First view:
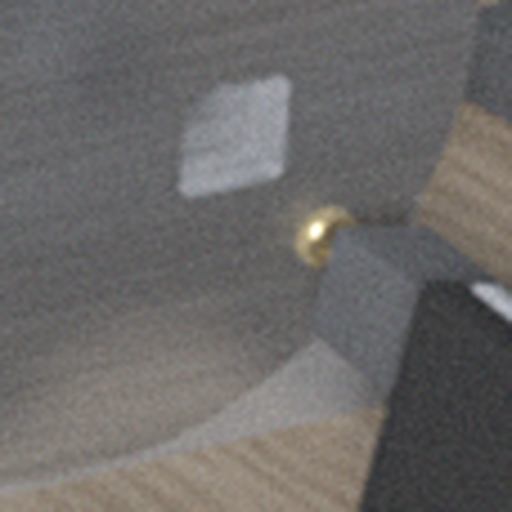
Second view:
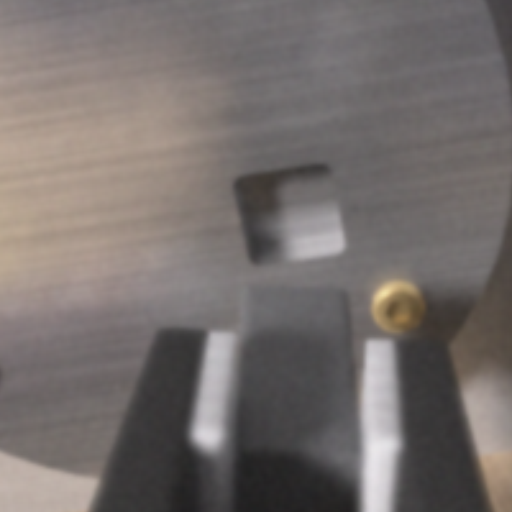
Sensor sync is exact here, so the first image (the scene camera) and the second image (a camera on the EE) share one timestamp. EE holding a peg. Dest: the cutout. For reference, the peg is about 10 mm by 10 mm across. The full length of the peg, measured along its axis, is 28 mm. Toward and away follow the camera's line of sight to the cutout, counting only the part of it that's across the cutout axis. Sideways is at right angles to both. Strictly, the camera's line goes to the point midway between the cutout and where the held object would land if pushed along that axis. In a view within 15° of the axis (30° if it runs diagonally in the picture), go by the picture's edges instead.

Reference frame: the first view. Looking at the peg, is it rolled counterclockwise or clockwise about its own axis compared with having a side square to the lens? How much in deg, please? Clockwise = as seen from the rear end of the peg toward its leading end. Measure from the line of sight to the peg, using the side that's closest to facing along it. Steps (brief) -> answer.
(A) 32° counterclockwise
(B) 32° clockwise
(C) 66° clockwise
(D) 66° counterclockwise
Across its leading end, its midline runs from [356, 331] to [386, 226]
Square to the camera, that would run from [332, 324] to [410, 234]
So it's rolled about 32° counterclockwise
Answer: A
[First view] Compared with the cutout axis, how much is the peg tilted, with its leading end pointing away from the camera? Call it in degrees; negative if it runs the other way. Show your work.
Leading end at [371, 279]
10 mm back along its center line: [446, 339]
If it were straight, that would be at [444, 339]
The difference has a component of 2.0 px away from the camera
At about 8.89 px/mm, that's 2.0 / 8.89 = 0.2 mm
Its rear end leans asin(0.2 / 10) = 1° that way, so its leading end points towards the camera
Answer: -1
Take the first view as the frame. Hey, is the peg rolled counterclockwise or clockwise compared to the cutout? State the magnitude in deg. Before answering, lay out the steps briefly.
Across its leading end, its midline runs from [356, 331] to [386, 226]
Matched to the cutout, that would run from [367, 330] to [375, 228]
So it's rolled about 12° clockwise
Answer: 12° clockwise
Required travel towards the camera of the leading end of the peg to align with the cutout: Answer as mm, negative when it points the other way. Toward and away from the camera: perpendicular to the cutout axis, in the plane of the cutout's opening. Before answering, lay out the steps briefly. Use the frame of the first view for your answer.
The first view: leading end at [371, 279], cutout at [234, 136]
The second view: leading end at [293, 334], cutout at [289, 215]
Let g be the gap along the axis, d the offset away from the first view's camera, and s the offset downward in the first view
s ≈ 2.1 mm
In the first view it looks 15.8 mm out along the axis: 0.68 g + 0.73 d = 15.8
In the second view it looks 0.8 mm across the axis (right is positive): 0.85 d - 0.53 s = 0.8
Solving: g = 20.8 mm, d = 2.3 mm
Answer: 2.3
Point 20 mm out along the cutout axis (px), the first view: [367, 244]
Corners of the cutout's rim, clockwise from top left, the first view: [185, 95], [290, 74], [283, 177], [179, 199]
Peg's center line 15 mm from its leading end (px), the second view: [295, 418]
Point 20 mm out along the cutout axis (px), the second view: [285, 302]
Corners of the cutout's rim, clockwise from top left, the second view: [230, 177], [330, 161], [346, 252], [250, 267]
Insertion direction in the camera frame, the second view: [-0.01, -0.54, 0.84]
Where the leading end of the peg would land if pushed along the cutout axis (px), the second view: [296, 241]
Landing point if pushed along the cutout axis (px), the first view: [234, 166]
